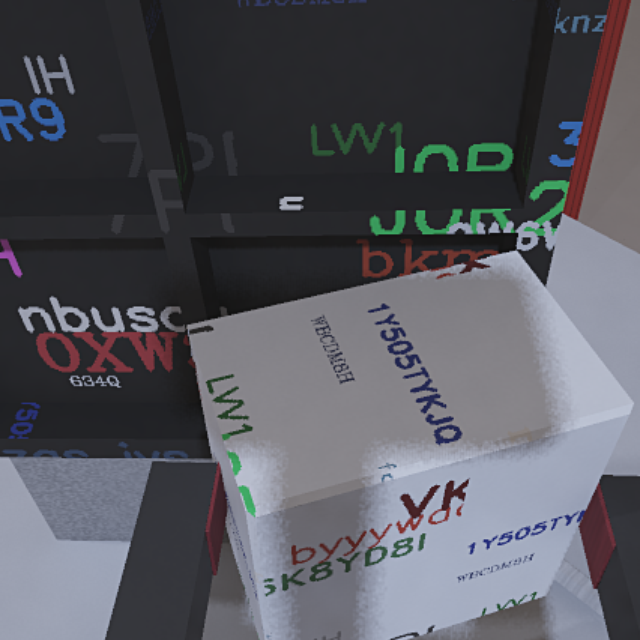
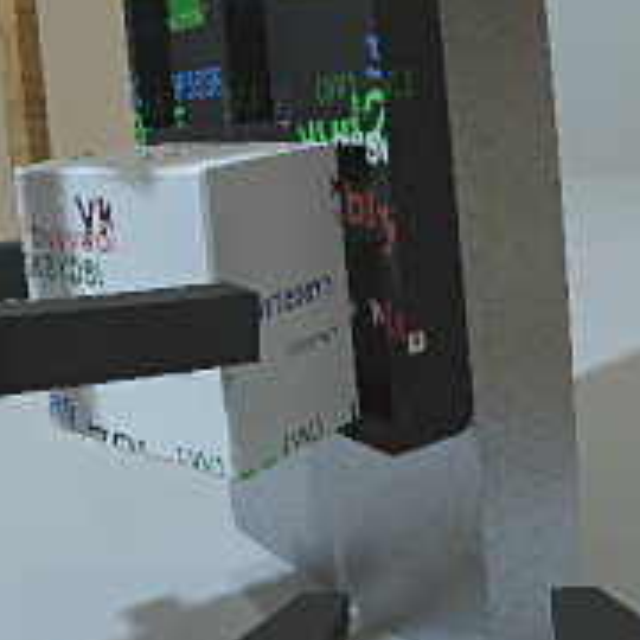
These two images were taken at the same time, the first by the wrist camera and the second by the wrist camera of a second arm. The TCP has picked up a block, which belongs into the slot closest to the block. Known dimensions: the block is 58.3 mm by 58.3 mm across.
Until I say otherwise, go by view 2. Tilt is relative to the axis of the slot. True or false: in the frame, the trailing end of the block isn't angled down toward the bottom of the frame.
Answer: False
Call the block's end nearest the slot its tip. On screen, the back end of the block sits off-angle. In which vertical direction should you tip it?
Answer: Up
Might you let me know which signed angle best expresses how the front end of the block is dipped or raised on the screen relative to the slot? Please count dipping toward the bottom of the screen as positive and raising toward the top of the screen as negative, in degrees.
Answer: -5°
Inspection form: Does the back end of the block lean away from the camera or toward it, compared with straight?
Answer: The back end leans 20° toward the camera.
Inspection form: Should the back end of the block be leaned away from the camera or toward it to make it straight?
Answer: The back end should be leaned 20° away from the camera.
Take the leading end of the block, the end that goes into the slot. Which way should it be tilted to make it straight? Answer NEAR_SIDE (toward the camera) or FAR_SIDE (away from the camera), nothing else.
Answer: NEAR_SIDE
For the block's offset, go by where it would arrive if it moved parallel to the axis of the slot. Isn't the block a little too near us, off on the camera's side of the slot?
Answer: Yes
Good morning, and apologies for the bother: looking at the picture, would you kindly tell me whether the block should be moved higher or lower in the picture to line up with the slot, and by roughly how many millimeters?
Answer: Lower, by 3.2 mm
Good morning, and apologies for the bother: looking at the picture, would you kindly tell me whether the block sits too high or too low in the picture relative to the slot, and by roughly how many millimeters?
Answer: Too high, by 3.2 mm
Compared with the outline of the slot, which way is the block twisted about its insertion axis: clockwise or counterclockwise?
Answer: It's twisted clockwise.
